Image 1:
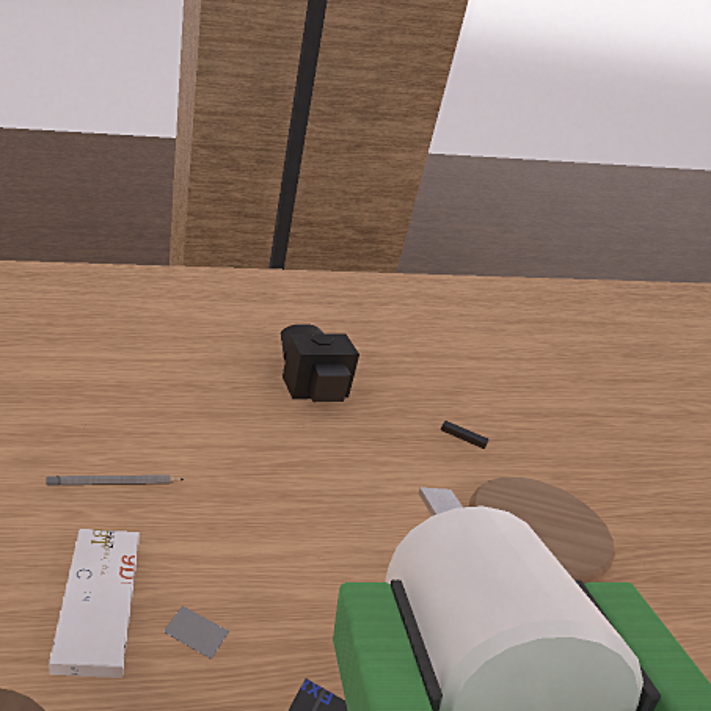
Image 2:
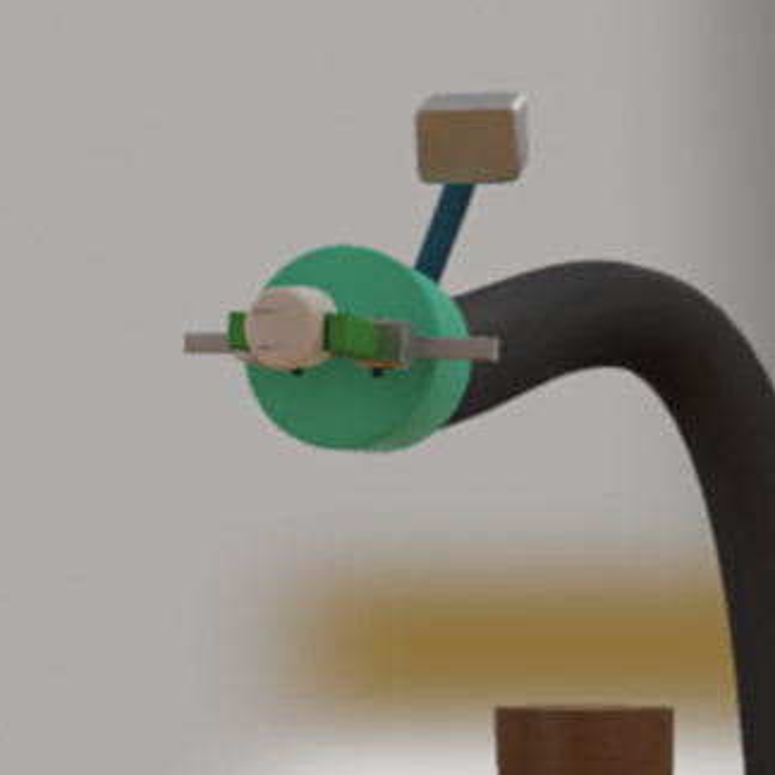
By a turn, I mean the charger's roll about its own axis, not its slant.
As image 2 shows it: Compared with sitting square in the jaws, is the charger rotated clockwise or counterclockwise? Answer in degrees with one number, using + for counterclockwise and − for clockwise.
5.0

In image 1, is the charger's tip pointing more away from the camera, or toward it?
away

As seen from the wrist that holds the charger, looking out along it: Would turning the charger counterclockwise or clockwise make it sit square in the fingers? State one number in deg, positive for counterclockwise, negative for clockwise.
5.0
